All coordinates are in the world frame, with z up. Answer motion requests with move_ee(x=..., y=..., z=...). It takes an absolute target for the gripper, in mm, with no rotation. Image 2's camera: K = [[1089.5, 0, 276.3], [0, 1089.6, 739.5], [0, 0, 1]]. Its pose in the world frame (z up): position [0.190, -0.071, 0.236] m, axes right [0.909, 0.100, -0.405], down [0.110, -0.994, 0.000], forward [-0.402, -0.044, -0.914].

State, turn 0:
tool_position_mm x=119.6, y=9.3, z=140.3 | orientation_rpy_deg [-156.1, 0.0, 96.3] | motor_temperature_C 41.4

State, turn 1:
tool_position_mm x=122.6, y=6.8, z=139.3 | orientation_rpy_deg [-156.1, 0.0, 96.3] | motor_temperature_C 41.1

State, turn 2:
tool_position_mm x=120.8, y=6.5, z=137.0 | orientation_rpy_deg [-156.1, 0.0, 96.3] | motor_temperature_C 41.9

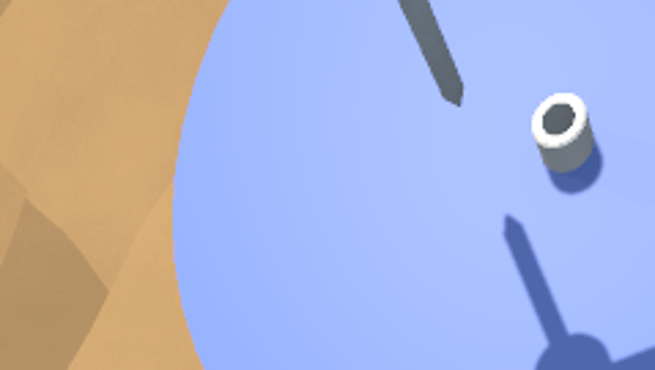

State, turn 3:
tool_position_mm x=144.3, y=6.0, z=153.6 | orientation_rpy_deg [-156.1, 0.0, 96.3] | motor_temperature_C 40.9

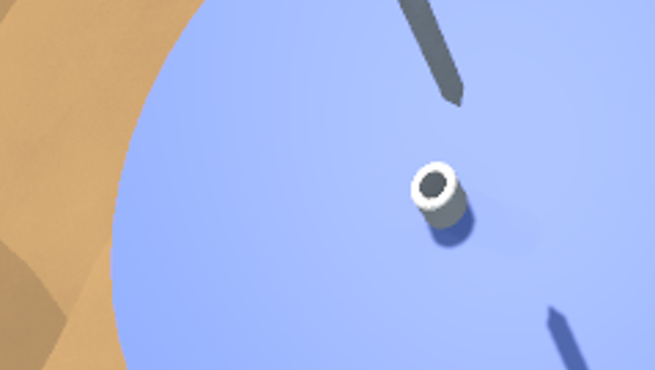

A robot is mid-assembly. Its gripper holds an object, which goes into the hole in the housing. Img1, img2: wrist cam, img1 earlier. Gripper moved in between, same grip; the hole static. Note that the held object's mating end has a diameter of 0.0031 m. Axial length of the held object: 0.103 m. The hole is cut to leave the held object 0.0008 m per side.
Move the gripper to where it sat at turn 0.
move_ee(x=119.6, y=9.3, z=140.3)
